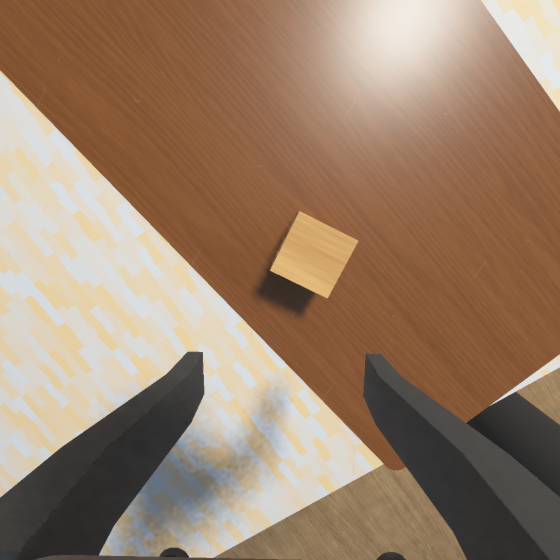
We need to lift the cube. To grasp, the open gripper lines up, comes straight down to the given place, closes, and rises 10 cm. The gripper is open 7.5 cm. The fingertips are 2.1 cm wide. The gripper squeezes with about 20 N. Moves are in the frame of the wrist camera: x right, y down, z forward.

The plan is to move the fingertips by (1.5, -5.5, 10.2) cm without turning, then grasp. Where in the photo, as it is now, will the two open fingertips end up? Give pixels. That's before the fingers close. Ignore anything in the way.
(253, 265) and (349, 266)

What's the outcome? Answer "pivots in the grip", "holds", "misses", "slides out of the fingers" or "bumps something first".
holds
